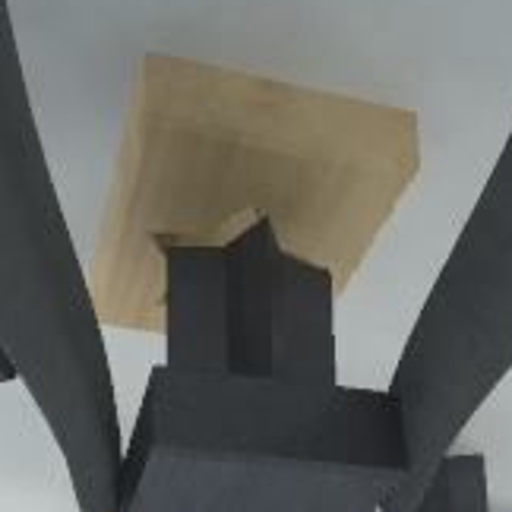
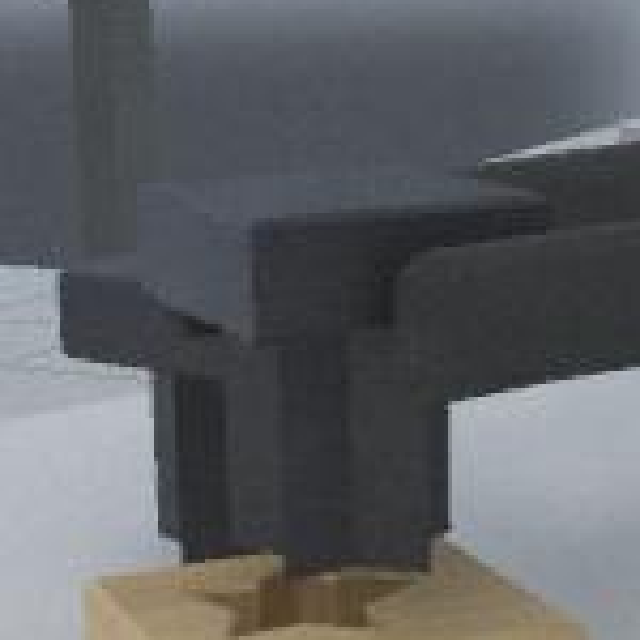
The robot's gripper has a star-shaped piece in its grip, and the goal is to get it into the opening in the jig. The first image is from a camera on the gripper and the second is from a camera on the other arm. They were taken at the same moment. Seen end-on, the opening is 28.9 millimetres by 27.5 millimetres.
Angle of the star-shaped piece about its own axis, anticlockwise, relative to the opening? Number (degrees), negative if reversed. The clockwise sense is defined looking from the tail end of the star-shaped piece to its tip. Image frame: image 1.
+3
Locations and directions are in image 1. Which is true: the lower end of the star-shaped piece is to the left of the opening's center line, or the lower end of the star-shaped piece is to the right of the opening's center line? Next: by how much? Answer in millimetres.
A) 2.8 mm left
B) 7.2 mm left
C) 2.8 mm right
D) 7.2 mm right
C
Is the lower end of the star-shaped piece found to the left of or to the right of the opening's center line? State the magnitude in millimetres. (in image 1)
right, 2.8 mm
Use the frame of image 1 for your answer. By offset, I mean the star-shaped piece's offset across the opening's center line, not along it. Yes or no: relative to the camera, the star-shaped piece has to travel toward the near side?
No
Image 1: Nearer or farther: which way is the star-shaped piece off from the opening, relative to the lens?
Nearer
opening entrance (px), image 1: [226, 267]
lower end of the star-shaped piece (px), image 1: [242, 276]
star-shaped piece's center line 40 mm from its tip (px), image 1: [248, 490]
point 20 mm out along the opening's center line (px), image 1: [228, 367]
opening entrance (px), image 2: [300, 598]
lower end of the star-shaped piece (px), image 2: [346, 547]
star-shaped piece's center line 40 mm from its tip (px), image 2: [337, 233]
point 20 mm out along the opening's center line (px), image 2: [295, 445]
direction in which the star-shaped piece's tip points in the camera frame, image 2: [0.03, 0.97, 0.22]
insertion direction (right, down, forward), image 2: [0.03, 0.97, 0.22]
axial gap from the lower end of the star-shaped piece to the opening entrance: 6.2 mm
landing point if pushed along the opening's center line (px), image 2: [347, 594]
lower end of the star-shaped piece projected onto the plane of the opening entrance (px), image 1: [241, 245]
